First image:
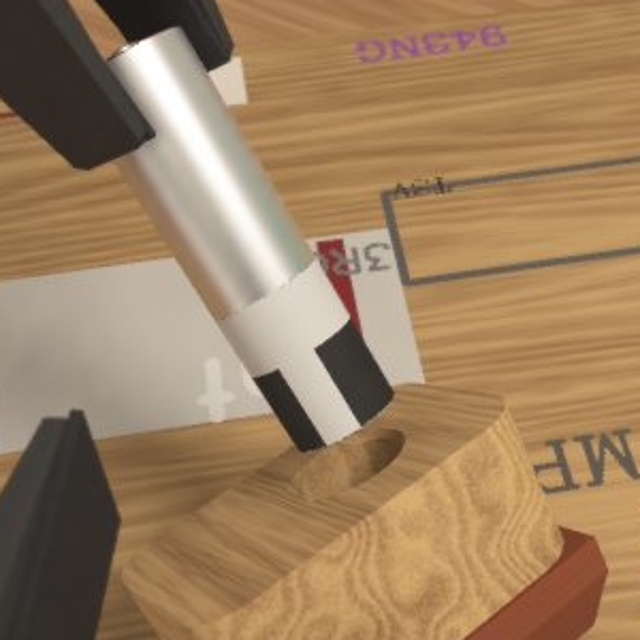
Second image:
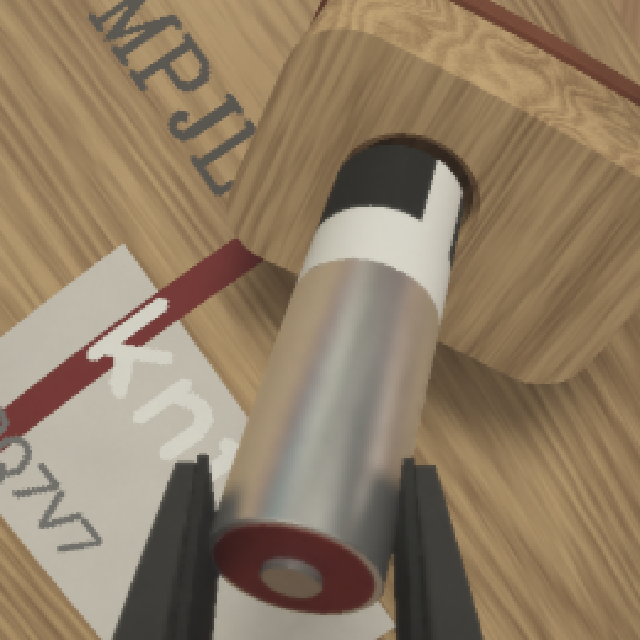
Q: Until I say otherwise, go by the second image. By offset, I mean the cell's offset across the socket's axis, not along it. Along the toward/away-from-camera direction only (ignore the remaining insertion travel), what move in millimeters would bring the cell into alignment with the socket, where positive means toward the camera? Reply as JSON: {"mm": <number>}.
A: {"mm": -5}
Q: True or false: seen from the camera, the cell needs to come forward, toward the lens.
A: False
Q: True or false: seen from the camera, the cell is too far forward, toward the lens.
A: True
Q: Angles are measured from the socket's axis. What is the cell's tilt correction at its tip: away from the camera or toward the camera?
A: The tip needs 7° away from the camera.
